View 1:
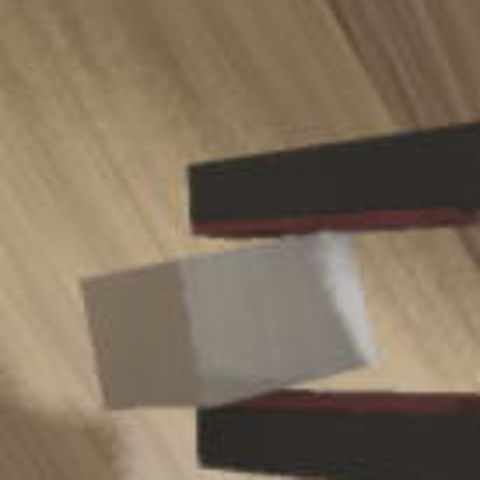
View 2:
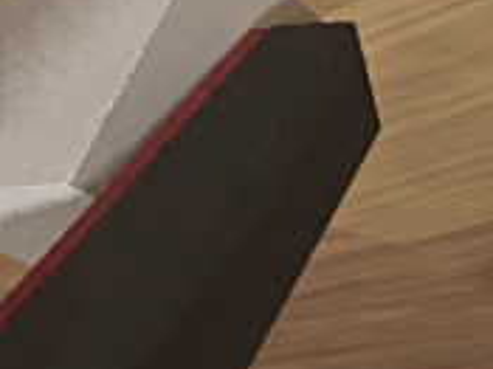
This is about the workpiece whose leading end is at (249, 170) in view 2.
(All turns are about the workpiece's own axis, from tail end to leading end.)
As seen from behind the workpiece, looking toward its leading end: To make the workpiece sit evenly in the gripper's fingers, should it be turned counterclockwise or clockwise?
counterclockwise
